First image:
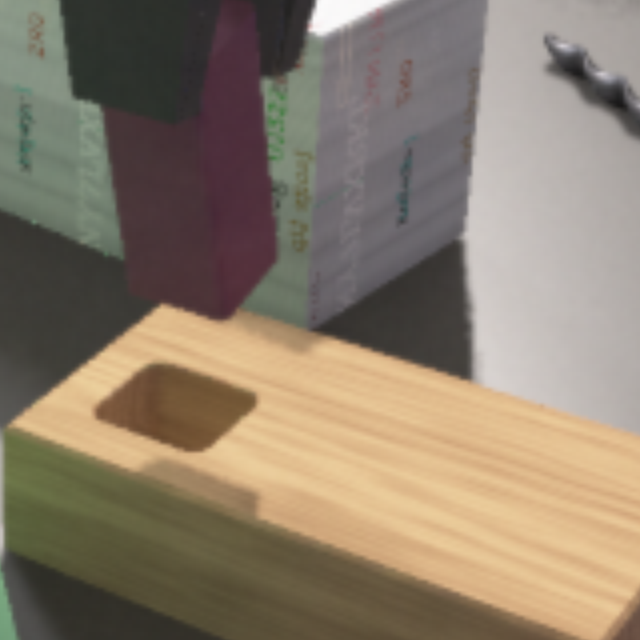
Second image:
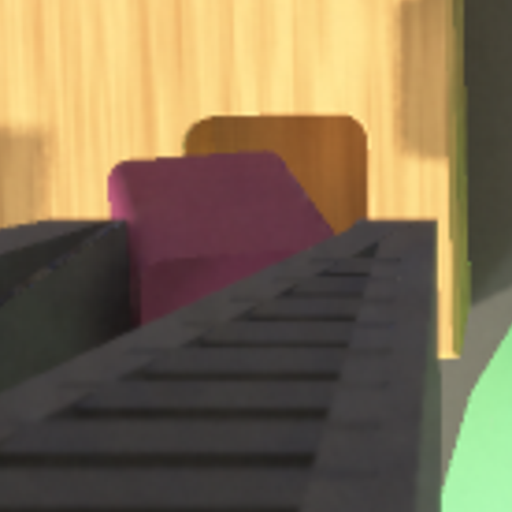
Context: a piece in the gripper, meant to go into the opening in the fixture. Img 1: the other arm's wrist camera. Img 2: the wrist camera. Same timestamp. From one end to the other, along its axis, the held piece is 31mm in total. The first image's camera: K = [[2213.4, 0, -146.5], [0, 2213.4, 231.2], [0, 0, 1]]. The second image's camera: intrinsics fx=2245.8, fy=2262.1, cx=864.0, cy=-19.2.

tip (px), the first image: [203, 272]
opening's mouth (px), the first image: [176, 405]
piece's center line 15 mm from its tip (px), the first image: [189, 159]
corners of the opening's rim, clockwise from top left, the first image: [85, 414], [154, 358], [265, 396], [199, 456]
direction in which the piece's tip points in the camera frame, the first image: [0.19, 0.76, 0.62]
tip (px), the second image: [199, 239]
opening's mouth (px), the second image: [278, 203]
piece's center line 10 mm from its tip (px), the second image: [214, 271]
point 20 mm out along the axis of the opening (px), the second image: [241, 264]
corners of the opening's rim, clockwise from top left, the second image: [184, 117], [367, 113], [371, 287], [190, 293]
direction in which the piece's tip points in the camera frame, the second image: [-0.37, -0.11, 0.92]
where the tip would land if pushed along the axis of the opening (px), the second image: [230, 195]
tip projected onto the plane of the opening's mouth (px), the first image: [198, 392]
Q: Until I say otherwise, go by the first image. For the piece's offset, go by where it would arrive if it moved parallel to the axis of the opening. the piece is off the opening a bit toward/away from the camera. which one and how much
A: away, 2.8 mm
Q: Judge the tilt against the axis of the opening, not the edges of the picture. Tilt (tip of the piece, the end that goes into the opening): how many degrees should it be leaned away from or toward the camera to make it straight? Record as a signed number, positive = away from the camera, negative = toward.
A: -13°
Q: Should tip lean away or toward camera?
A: toward
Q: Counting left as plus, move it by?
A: 2.4 mm
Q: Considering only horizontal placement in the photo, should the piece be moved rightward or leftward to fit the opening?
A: It should be moved leftward.
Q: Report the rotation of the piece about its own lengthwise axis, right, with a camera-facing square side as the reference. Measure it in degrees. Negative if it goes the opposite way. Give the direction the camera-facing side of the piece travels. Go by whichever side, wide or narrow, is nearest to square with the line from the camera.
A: -35
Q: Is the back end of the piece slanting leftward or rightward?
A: It slants leftward.
